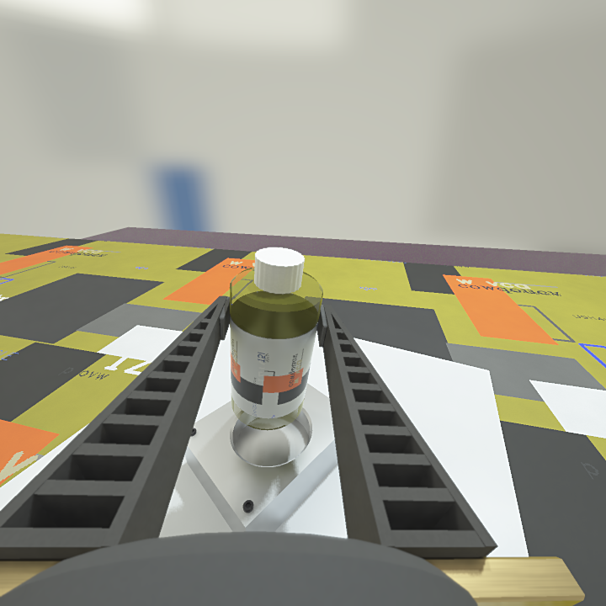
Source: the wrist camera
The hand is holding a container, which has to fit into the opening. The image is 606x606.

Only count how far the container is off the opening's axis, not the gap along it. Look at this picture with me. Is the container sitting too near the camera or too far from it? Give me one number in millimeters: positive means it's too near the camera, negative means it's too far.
-4.3 mm
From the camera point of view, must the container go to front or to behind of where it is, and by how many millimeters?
To front, 4.3 mm
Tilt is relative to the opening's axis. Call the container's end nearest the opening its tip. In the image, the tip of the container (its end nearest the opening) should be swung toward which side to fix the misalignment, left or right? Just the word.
right
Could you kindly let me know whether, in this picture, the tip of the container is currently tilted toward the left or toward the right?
The tip is tilted toward the left.
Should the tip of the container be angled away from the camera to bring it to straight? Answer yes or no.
no
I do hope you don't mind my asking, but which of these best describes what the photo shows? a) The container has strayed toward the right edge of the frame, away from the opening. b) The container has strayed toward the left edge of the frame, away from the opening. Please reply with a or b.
b
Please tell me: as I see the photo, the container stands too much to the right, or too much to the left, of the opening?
Too much to the left
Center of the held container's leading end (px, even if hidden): (267, 400)
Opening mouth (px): (271, 427)
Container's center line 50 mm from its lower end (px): (273, 328)
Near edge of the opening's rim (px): (274, 464)
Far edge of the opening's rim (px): (269, 399)
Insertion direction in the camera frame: [0.00, 0.90, 0.44]
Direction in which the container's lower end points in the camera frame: [-0.12, 0.85, 0.51]
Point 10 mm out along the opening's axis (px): (270, 415)
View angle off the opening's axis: 40°
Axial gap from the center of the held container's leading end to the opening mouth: 17.2 mm
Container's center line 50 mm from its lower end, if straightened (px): (262, 324)
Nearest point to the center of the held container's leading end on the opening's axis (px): (270, 405)
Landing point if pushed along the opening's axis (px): (269, 421)
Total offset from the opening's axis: 4.4 mm
